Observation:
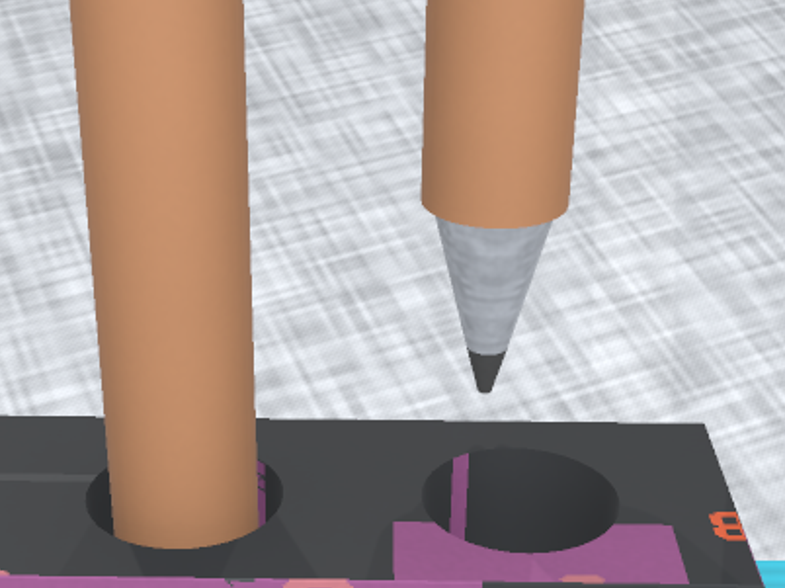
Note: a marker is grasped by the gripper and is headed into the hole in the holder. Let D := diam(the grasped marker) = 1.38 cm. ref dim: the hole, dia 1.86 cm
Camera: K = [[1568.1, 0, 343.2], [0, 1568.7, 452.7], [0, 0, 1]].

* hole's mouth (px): (520, 497)
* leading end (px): (484, 390)
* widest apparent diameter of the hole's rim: 199 px
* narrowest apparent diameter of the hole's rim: 104 px
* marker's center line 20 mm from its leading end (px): (494, 201)
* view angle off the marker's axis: 62°
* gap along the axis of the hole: 4.5 mm
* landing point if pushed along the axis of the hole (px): (482, 429)
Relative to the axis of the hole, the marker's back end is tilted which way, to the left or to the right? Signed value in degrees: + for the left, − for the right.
0
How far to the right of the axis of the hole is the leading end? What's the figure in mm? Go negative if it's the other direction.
-4.1
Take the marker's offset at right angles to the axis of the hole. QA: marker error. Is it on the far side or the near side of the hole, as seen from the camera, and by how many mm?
Far side, 12.6 mm
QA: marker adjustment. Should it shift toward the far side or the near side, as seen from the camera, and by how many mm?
Near side, 12.6 mm
